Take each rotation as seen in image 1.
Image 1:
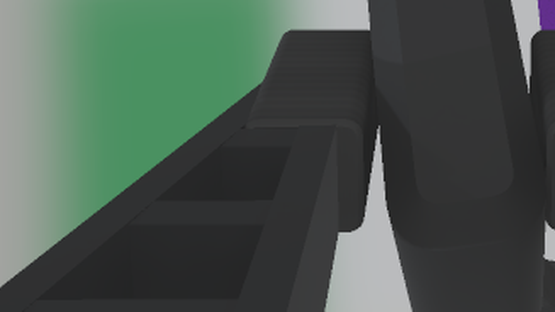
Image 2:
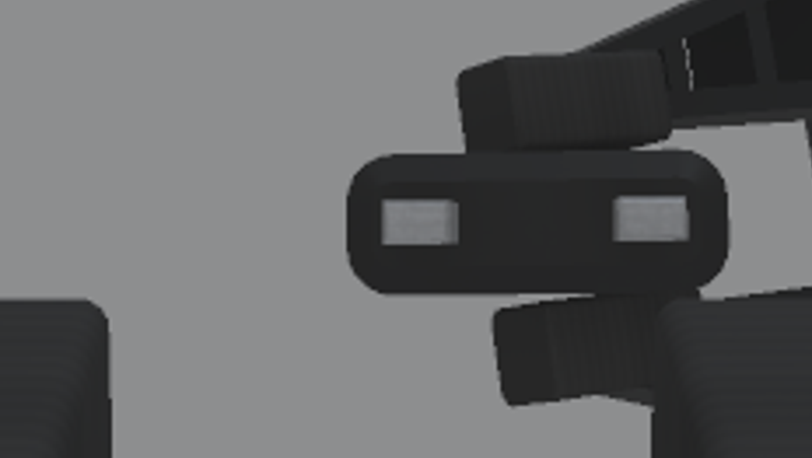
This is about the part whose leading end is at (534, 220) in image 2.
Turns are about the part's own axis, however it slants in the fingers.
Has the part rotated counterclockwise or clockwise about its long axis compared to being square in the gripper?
Counterclockwise
